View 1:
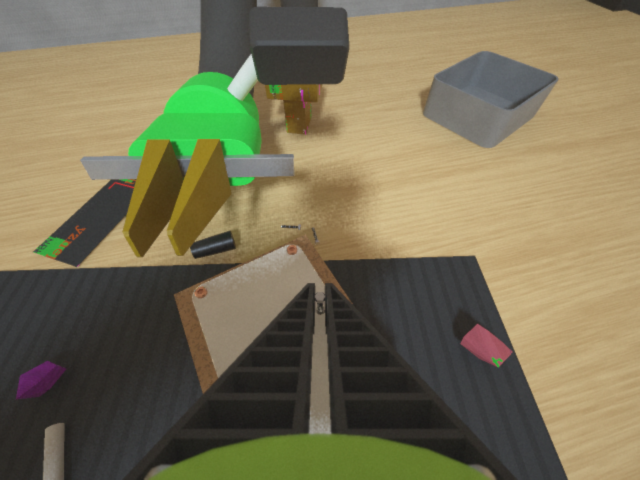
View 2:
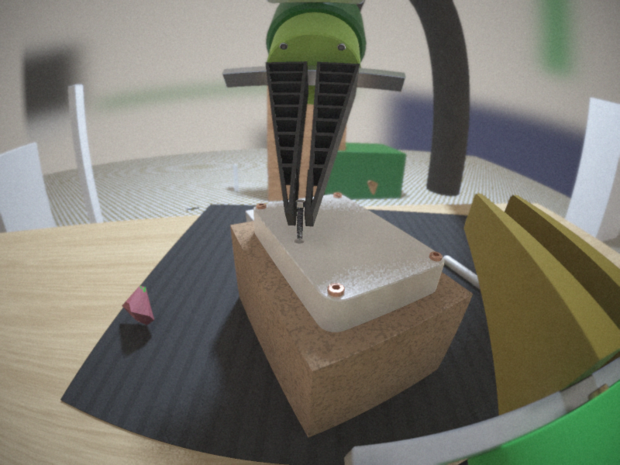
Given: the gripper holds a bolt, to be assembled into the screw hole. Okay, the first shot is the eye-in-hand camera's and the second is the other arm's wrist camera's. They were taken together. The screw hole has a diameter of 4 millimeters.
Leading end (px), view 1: (320, 309)
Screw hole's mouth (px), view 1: (320, 310)
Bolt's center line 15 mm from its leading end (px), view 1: (320, 299)
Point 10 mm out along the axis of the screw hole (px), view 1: (320, 302)
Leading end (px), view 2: (299, 238)
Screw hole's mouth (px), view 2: (299, 241)
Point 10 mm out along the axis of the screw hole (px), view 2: (299, 221)
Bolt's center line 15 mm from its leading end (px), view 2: (300, 208)
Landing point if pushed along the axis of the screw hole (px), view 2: (299, 241)
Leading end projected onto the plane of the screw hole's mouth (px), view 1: (320, 310)
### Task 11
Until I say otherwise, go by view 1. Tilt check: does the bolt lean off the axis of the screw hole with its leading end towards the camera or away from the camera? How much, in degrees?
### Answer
Away, 3°
